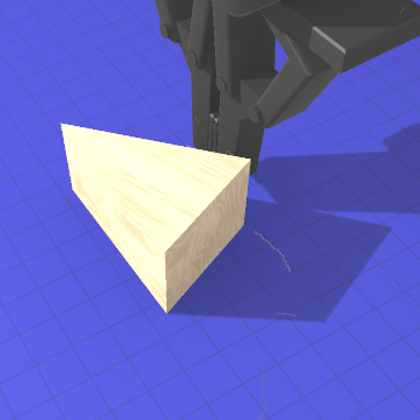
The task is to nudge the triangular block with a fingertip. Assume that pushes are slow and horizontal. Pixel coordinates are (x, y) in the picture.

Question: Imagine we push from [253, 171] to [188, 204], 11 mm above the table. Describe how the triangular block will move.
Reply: It slides, and turns clockwise by about 15° (seen from above).
